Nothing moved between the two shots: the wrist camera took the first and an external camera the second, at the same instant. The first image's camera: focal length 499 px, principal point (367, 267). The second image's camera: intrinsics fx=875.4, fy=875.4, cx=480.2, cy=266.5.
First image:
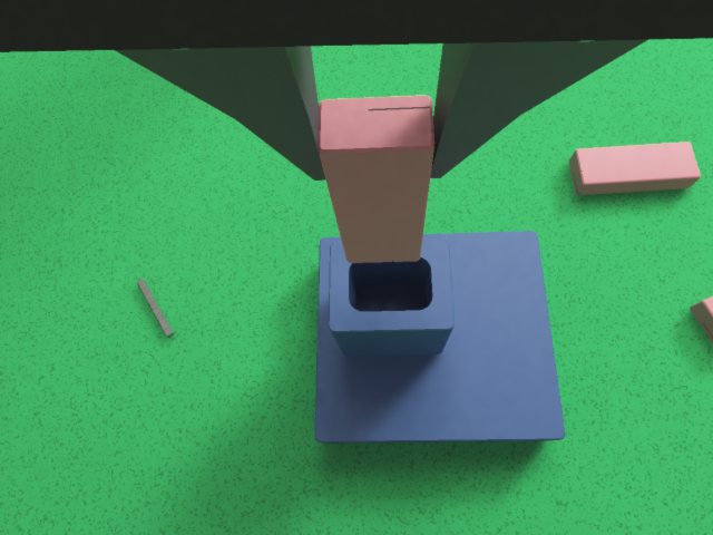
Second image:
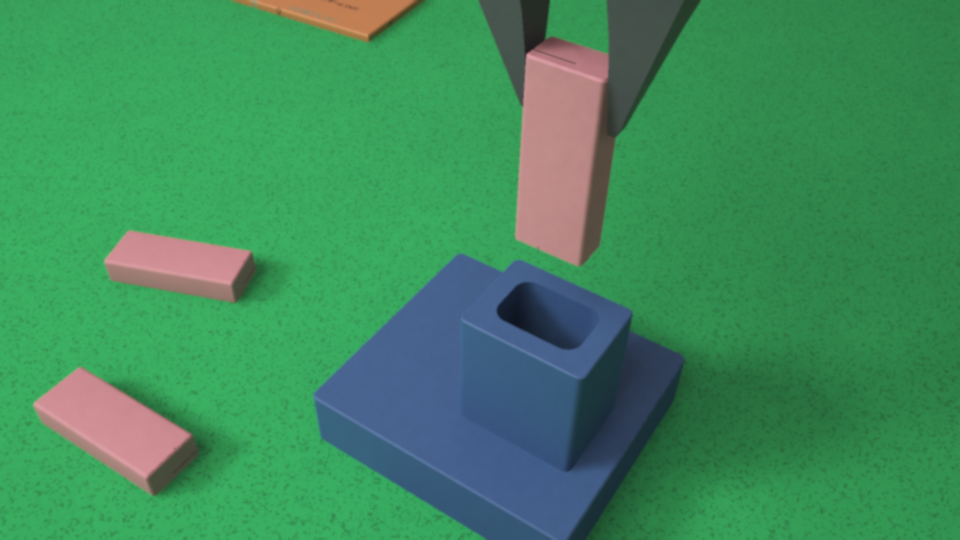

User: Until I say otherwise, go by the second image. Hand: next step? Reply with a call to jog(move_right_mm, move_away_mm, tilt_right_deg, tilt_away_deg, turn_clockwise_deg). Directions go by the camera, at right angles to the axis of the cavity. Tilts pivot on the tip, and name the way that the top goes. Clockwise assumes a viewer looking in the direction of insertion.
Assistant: jog(-0.6, 2.3, 0, 0, 0)
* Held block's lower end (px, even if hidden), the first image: (382, 243)
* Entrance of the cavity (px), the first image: (390, 283)
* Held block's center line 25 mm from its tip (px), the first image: (380, 201)
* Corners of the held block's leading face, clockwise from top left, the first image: (348, 227), (416, 225), (418, 260), (348, 262)
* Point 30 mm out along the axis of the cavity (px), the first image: (388, 249)
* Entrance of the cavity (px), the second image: (547, 314)
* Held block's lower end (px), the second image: (557, 242)
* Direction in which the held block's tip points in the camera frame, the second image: [-0.02, 0.73, 0.68]
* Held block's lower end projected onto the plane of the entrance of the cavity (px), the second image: (548, 320)
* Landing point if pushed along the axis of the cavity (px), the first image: (385, 278)
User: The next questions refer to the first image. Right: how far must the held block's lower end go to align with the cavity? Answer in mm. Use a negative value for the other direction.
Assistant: 1.5
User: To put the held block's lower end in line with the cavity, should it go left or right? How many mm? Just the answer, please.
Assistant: 1.5 mm right
